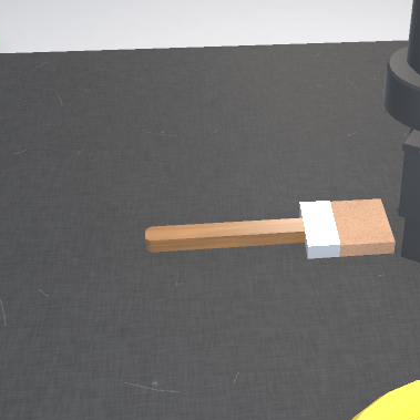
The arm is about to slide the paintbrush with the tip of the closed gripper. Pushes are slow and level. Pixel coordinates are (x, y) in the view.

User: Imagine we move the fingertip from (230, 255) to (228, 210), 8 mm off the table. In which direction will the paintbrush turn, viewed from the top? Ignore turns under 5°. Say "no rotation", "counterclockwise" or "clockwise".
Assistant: clockwise
